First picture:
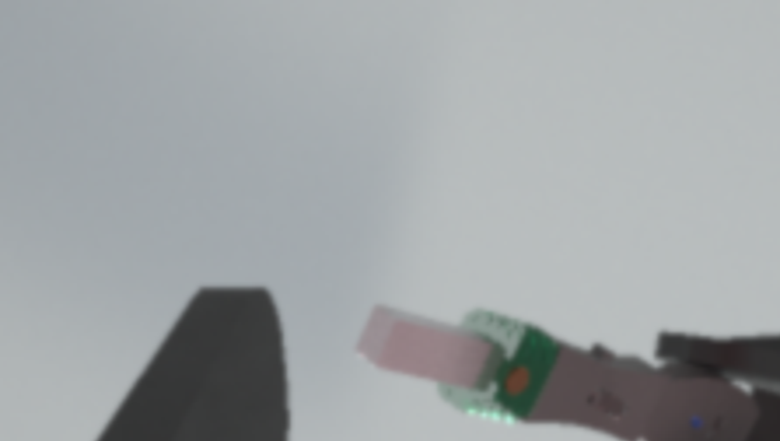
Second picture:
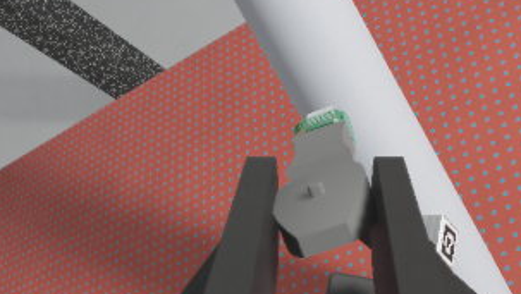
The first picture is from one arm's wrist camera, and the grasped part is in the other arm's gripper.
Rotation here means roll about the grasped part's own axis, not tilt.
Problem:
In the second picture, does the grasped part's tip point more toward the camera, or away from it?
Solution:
Away
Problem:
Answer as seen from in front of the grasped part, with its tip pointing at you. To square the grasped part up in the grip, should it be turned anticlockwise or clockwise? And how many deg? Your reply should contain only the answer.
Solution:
Anticlockwise, 19 deg
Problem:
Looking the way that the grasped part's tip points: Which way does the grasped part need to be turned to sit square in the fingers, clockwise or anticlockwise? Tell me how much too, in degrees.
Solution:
Clockwise, 19 deg
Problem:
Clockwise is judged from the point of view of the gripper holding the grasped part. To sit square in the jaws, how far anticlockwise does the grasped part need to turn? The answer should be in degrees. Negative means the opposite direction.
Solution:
-19
